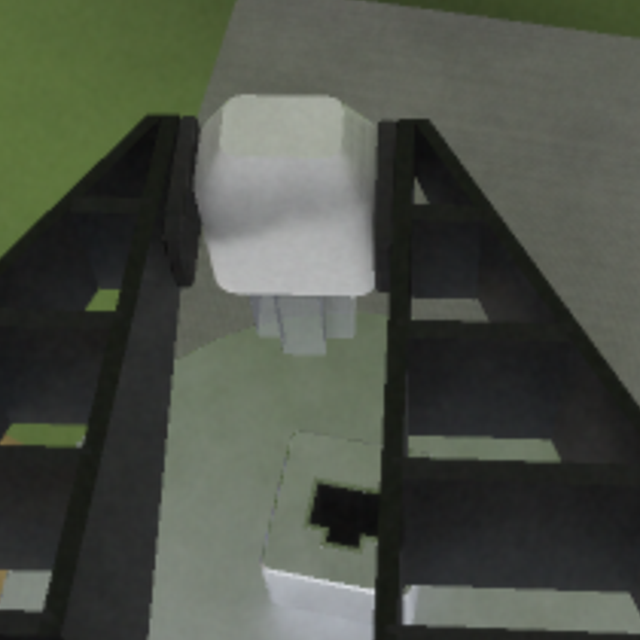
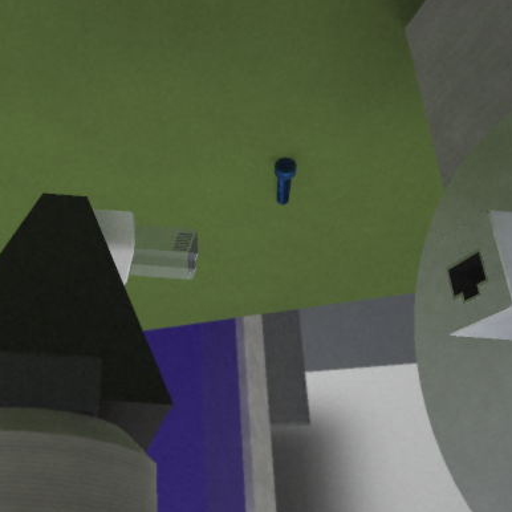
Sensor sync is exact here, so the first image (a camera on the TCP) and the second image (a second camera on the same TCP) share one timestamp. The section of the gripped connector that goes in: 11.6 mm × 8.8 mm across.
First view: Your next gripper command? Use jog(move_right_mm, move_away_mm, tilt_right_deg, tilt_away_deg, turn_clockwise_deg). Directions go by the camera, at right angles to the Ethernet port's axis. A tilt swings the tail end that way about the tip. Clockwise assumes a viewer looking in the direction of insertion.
jog(2.4, -1.9, 0, 0, 9)
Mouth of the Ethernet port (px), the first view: [349, 510]
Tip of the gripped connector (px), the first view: [307, 313]
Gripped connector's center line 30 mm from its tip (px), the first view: [289, 180]
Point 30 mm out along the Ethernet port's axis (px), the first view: [341, 437]
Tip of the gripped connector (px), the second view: [192, 254]
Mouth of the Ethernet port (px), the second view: [466, 274]
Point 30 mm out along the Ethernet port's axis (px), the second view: [341, 265]
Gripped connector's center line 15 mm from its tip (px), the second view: [130, 249]
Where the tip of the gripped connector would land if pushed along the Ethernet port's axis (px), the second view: [458, 274]
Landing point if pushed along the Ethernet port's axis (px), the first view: [333, 500]
